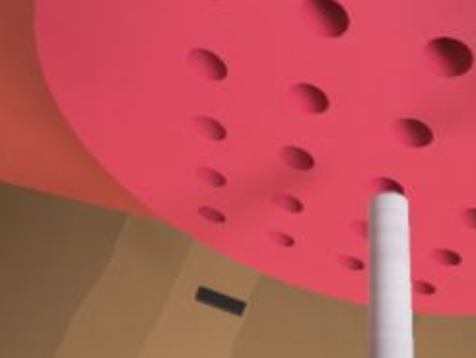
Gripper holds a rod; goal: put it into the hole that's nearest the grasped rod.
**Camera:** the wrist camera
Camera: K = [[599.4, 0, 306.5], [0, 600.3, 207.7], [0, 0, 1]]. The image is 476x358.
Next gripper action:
Swing the rod's rear end 15.0° left and 2.7° closer to the camera, pivoting on its leading end. Move the rod 1 mm right and 3 mm closer to the camera. Then push it straight in.
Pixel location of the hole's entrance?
(411, 133)
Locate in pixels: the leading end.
(387, 197)
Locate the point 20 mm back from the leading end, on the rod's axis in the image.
(388, 269)
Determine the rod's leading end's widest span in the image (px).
26
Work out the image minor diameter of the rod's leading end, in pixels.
13
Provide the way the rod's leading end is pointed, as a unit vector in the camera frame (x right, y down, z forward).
[0.05, -0.88, 0.46]
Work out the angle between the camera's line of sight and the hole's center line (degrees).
51.0
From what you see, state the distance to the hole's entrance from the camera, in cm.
16.4 cm
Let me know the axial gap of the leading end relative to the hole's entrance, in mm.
19
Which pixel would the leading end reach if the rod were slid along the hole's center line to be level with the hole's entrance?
(404, 139)
